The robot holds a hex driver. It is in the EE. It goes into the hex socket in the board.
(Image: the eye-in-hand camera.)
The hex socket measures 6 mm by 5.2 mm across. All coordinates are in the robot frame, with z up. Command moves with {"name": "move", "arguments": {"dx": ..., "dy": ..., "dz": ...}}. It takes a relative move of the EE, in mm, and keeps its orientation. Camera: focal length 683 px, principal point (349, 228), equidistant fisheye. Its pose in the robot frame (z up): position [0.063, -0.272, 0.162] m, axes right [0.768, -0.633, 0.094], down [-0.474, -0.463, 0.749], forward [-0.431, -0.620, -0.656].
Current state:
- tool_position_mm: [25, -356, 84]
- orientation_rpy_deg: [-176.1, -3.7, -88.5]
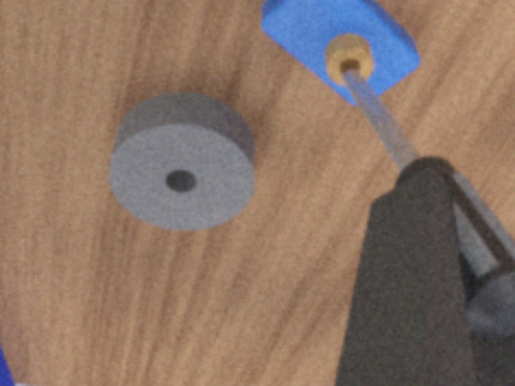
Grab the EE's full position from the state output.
[25, -356, 84]
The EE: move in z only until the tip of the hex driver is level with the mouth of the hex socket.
{"name": "move", "arguments": {"dx": 0, "dy": 0, "dz": -4}}
